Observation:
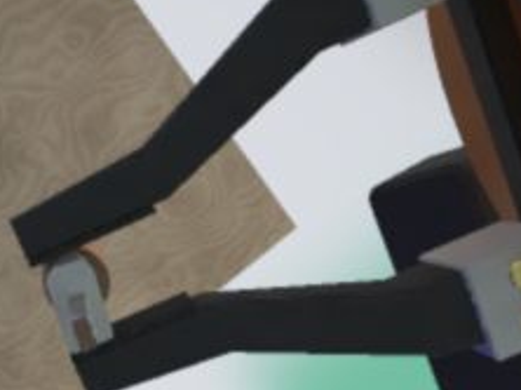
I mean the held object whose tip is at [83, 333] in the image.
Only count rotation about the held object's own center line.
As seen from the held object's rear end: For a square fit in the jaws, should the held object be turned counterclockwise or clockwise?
Clockwise
